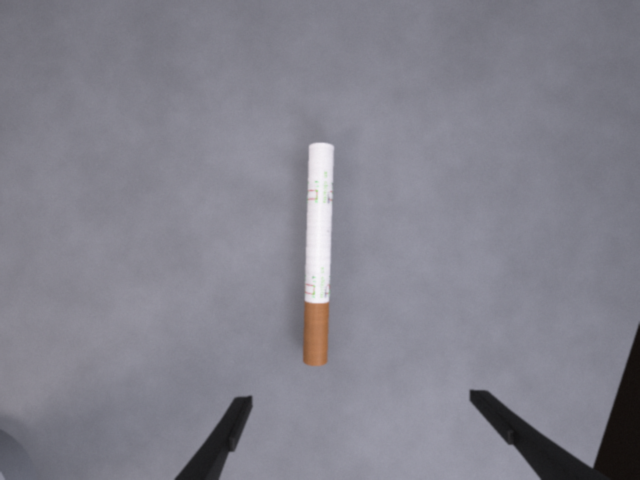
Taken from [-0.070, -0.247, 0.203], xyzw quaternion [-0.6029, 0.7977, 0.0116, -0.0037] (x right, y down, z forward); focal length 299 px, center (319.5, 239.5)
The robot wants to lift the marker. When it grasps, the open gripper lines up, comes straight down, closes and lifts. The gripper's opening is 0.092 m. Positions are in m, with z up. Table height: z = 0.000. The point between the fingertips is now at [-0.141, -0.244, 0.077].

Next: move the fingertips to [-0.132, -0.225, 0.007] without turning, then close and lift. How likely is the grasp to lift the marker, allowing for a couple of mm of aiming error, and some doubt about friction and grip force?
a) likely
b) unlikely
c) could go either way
a

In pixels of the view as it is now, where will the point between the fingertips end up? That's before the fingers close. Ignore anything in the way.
[316, 332]

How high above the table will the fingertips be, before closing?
0.007 m

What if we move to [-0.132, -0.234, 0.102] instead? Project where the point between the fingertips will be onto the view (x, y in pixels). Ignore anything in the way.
[335, 419]

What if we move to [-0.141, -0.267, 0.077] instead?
[413, 383]

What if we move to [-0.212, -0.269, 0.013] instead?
[414, 436]

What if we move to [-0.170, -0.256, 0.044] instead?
[388, 409]

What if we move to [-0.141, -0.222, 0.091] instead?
[309, 433]
